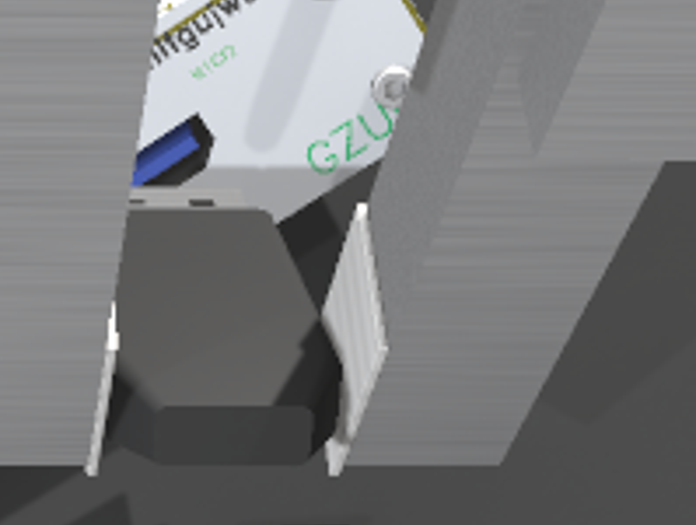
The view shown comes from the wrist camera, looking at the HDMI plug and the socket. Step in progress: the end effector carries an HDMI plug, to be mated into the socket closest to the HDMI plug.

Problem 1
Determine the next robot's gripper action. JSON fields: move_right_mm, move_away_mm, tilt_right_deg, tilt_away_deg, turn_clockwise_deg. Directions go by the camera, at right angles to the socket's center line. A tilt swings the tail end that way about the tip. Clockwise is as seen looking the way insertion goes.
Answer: {"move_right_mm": -0.2, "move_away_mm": 0.0, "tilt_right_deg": 0, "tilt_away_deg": 0, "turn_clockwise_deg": -36}
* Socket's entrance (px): [146, 176]
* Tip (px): [160, 210]
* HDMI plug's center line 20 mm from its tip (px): [187, 295]
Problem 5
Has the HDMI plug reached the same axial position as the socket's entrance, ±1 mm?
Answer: No
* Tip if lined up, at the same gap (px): [157, 211]
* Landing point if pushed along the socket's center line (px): [149, 175]
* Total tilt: 0°
